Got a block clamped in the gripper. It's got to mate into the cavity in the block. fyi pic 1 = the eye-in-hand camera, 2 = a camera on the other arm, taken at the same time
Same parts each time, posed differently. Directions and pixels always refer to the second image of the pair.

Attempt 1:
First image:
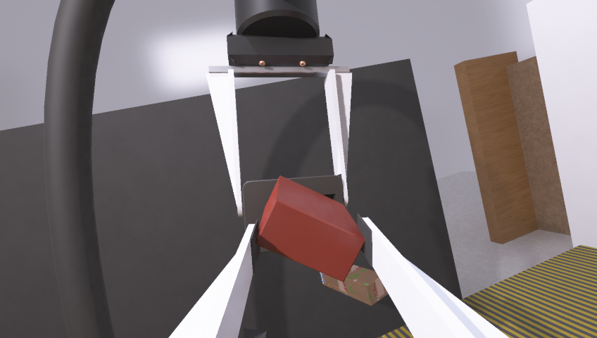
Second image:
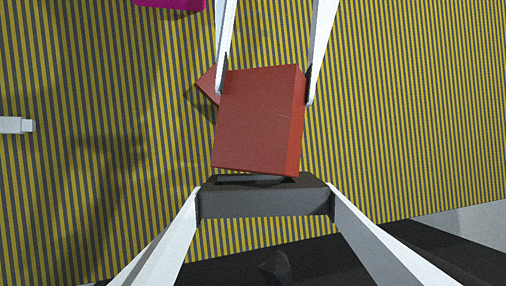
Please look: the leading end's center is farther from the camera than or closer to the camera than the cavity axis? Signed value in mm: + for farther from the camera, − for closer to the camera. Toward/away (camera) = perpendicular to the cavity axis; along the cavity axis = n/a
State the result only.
-7.5
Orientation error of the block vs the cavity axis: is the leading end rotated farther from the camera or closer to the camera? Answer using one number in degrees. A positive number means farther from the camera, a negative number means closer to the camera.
-12
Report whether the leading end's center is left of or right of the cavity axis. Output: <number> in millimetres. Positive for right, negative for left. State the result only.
0.4

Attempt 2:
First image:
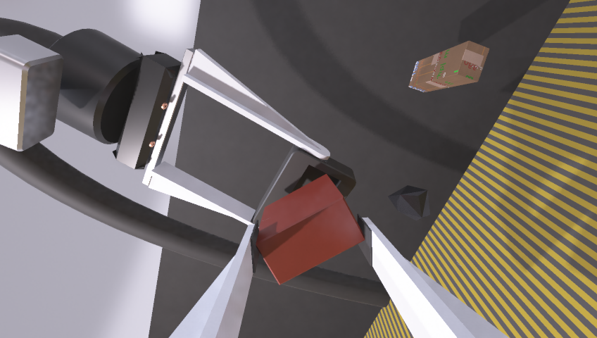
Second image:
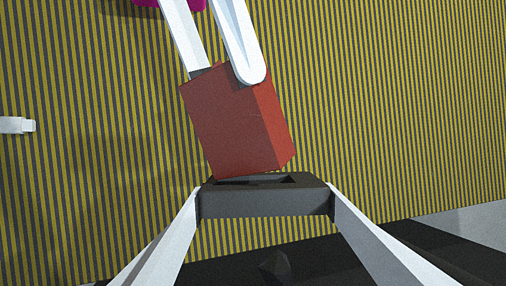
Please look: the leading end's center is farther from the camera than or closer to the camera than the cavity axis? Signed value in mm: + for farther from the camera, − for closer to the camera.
-2.4
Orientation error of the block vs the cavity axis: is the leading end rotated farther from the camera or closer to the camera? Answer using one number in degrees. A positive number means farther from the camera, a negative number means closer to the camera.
6
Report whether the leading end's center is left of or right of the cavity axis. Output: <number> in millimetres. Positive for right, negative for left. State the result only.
1.3

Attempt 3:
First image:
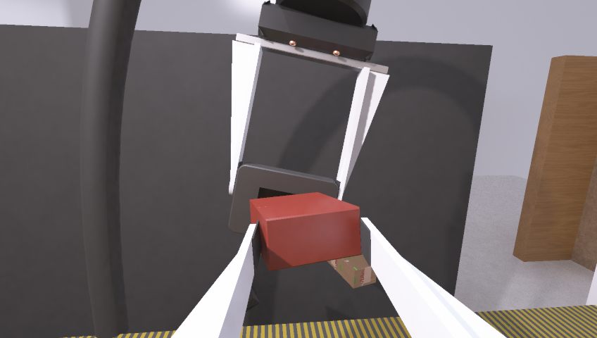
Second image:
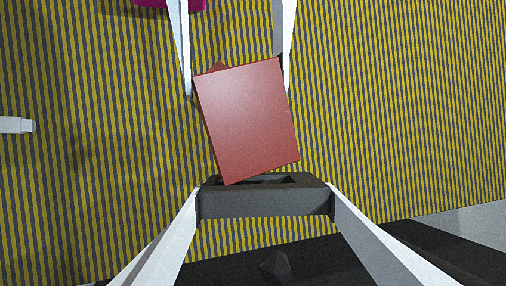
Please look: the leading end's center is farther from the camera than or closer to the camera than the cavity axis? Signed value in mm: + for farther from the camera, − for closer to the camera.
0.1
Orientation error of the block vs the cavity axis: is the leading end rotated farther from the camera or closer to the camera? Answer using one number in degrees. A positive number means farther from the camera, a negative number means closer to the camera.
9
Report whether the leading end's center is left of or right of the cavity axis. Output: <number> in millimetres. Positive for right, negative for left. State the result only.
3.6

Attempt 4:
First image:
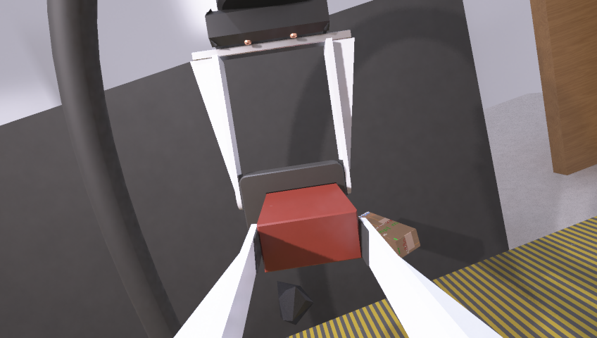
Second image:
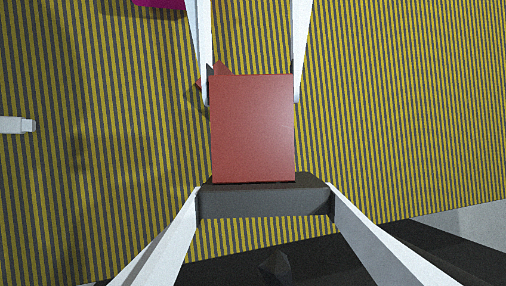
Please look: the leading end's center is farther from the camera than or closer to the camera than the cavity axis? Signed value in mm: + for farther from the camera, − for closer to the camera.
-0.2
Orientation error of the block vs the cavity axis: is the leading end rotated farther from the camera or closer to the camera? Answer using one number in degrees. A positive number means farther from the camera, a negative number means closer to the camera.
0
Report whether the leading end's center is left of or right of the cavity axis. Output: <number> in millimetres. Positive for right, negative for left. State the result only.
0.0

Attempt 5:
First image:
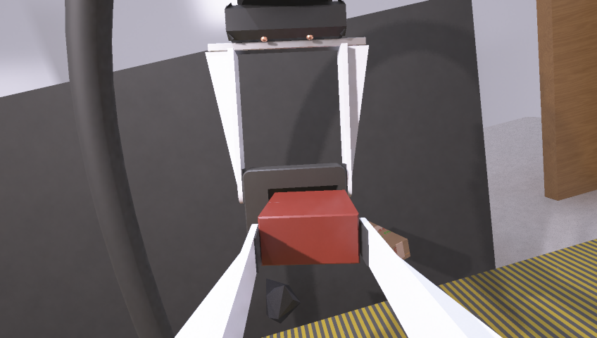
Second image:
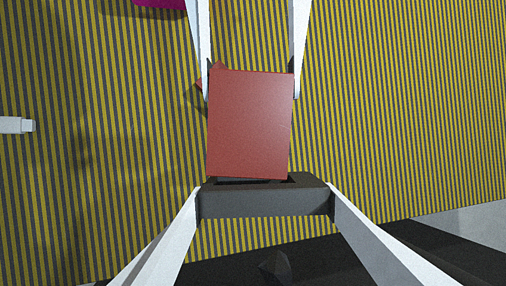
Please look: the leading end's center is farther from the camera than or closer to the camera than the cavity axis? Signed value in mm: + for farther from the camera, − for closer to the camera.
2.0
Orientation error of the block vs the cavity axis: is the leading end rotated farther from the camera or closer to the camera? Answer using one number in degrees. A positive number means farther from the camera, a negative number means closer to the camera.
3
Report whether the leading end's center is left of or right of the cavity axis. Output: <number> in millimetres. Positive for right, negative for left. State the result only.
-4.7

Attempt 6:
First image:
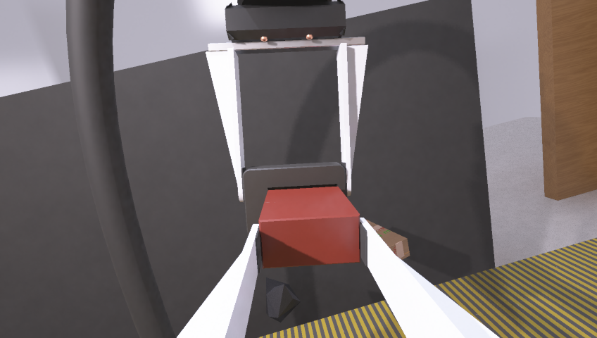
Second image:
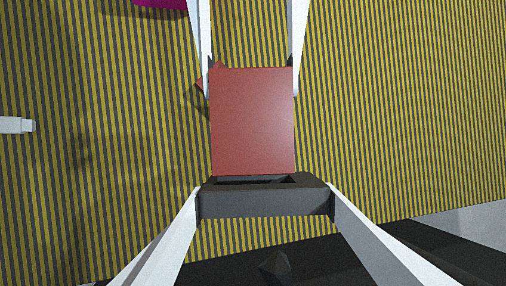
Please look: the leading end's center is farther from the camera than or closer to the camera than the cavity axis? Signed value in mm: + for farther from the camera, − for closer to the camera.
0.0
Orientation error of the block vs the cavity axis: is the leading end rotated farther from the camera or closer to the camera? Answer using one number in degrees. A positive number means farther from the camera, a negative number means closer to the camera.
0
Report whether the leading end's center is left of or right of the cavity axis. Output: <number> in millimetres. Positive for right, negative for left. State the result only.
0.0
